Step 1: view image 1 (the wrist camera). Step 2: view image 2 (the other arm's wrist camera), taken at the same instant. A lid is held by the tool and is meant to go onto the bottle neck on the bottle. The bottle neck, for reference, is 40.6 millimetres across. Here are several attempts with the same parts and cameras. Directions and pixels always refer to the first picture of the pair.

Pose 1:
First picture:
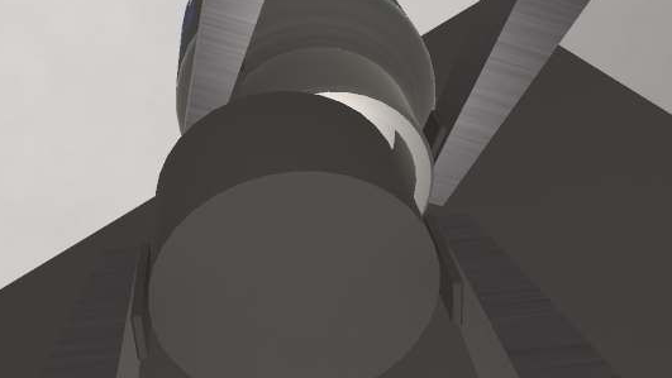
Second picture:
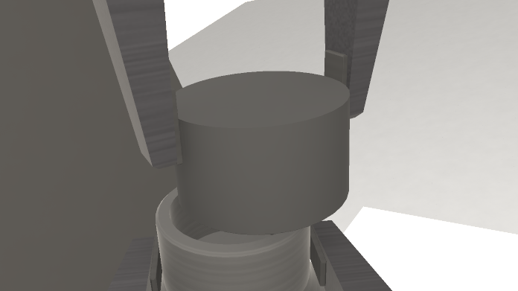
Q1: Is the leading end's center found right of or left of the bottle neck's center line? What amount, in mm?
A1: left, 9.4 mm

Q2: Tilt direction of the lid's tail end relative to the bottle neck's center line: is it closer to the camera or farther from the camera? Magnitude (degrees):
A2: farther, 2.3°

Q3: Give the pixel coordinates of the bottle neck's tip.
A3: (328, 186)

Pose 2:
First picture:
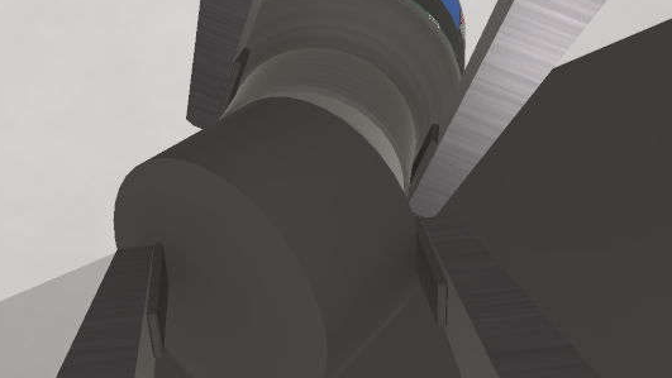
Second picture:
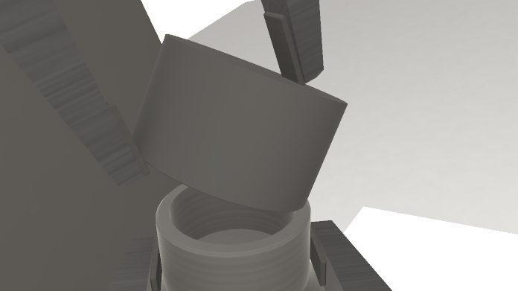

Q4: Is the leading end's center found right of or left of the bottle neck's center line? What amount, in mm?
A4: right, 3.1 mm

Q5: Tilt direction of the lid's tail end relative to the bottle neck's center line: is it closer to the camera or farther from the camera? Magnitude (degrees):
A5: farther, 9.0°

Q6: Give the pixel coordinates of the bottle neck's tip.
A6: (303, 181)

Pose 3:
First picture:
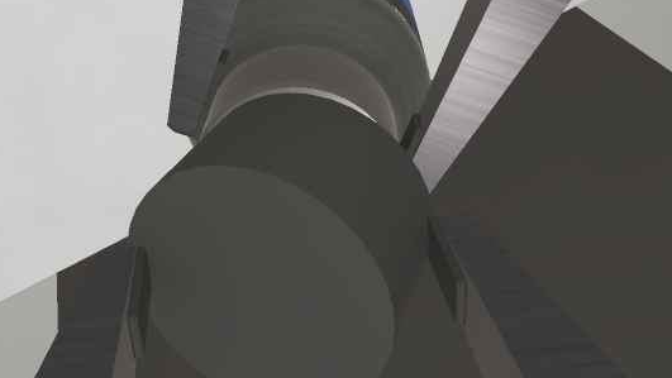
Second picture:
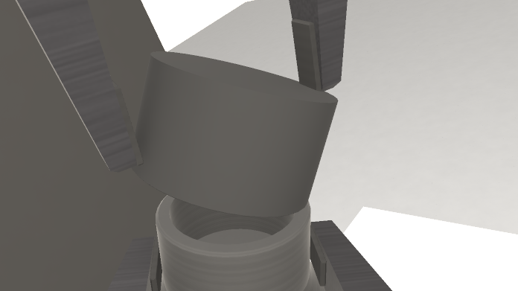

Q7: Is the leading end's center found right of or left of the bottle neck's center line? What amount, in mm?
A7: right, 3.1 mm

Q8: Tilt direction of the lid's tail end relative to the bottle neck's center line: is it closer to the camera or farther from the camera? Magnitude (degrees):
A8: farther, 3.1°

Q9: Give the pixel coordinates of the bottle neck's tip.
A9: (296, 178)
